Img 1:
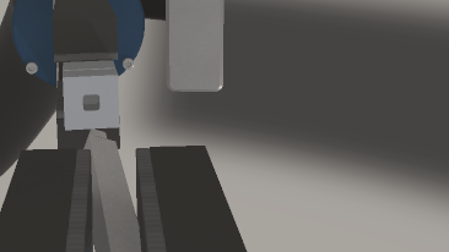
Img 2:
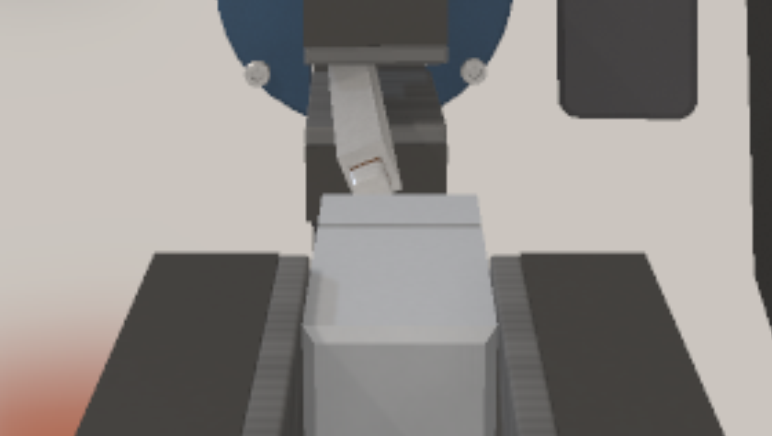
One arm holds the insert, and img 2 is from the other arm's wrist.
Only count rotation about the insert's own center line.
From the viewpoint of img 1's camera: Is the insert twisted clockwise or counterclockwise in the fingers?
Clockwise

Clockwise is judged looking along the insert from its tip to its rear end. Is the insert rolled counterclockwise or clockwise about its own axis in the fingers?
Counterclockwise

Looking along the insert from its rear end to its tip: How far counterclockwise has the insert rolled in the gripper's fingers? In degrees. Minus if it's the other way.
-21
